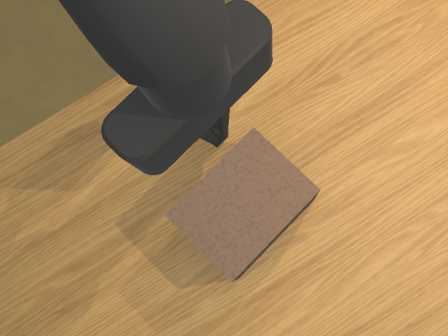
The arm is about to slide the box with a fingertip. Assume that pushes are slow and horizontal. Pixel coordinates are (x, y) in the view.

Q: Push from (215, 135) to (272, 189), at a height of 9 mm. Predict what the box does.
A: It slides, and turns clockwise by about 30° (seen from above).
